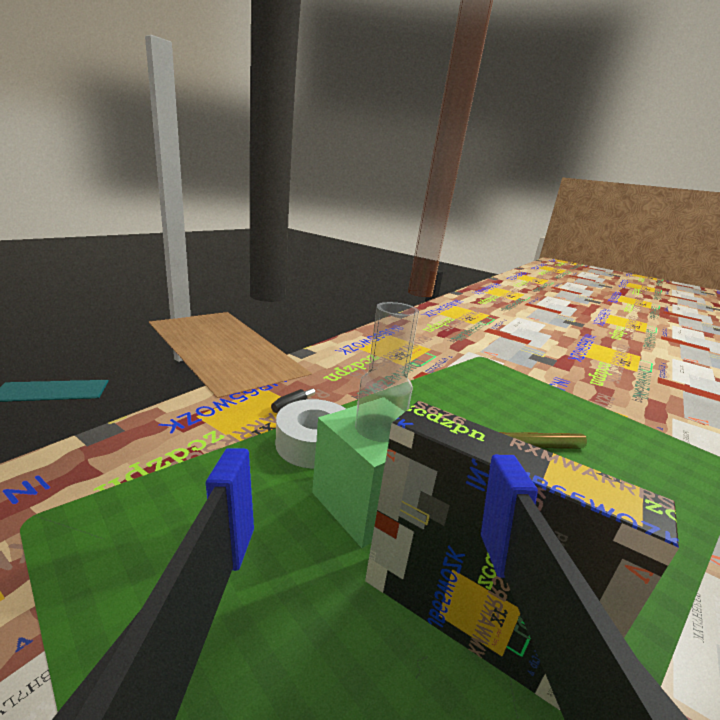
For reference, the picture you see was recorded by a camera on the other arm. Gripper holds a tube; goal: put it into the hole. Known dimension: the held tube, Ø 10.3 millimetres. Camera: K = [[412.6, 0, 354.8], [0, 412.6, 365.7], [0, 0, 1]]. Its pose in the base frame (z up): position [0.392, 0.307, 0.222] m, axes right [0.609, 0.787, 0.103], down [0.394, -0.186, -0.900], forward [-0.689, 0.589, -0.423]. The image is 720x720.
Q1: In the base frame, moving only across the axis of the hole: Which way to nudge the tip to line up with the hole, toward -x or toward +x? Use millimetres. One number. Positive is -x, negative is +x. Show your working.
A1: Move to the right ≈ -8.1 mm, along [0.73, 0.68, 0.00]
Move further from the camera ≈ -5.4 mm, along [-0.68, 0.73, 0.00]
x: -8.1 × 0.73 + -5.4 × -0.68 = -2.2 mm
So: 2.2
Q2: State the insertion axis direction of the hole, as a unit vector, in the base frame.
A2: [0.00, 0.00, -1.00]
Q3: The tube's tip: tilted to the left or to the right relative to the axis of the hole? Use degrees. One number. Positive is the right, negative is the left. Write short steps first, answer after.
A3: Tip at [419, 293]
50 mm back along its center line: [445, 162]
If it were straight, that would be at [442, 162]
The difference has a component of 2.6 px to the right
At about 2.71 px/mm, that's 2.6 / 2.71 = 1.0 mm
Its rear end leans asin(1.0 / 50) = 1° that way, so its tip points to the left
So: -1
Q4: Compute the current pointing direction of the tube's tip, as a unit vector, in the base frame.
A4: [-0.01, -0.01, -1.00]
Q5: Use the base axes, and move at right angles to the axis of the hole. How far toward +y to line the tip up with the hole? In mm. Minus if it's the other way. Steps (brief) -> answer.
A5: Move to the right ≈ -8.1 mm, along [0.73, 0.68, 0.00]
Move further from the camera ≈ -5.4 mm, along [-0.68, 0.73, 0.00]
y: -8.1 × 0.68 + -5.4 × 0.73 = -9.4 mm
So: -9.4
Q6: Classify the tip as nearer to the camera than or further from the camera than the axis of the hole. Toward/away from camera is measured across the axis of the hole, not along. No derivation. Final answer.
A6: Further
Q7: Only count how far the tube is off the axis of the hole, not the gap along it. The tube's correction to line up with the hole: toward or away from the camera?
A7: Toward
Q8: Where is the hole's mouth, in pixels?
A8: [397, 308]
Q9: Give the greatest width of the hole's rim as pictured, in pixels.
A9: 35
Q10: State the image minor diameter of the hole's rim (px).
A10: 10
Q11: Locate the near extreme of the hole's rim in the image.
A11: [396, 313]
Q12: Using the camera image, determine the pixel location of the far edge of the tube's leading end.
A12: [420, 290]
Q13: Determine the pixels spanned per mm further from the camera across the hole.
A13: 0.7
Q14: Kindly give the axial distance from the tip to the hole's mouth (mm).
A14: 6.3
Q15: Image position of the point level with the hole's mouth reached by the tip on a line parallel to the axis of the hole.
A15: [417, 307]
